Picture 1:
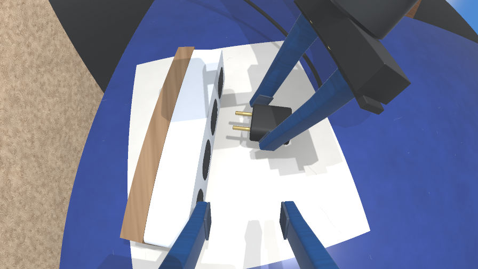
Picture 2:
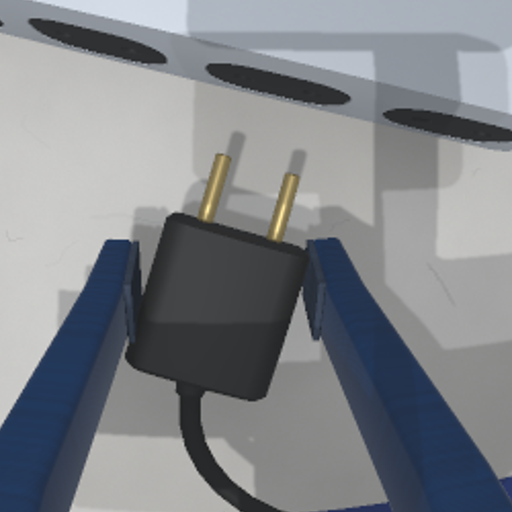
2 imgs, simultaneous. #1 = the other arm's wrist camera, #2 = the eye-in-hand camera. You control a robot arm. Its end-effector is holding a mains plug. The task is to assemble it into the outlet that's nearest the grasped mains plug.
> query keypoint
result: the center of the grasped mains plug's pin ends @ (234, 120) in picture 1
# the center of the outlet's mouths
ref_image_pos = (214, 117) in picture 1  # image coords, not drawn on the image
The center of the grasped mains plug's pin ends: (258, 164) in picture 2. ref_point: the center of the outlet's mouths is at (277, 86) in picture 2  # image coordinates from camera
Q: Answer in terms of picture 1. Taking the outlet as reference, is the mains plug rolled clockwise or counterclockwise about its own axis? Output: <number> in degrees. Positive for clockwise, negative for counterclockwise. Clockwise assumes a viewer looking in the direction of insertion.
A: 1
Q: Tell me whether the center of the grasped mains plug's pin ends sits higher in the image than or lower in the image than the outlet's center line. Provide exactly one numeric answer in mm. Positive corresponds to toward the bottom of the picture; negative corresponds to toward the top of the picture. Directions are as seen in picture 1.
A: 1.7
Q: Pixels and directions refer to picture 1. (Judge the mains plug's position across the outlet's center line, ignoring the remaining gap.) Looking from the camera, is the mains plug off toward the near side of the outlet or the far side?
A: Far side
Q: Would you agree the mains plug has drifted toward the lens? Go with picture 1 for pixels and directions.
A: No
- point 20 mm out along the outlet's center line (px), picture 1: (233, 118)
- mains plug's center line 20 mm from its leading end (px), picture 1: (252, 122)
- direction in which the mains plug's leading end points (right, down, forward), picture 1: [-0.99, -0.11, 0.08]
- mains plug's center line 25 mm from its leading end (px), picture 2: (232, 255)
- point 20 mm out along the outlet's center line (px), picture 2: (260, 159)
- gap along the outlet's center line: 21.1 mm
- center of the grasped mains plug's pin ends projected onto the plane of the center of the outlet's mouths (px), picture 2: (276, 88)
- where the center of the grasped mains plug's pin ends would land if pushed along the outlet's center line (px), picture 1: (214, 118)
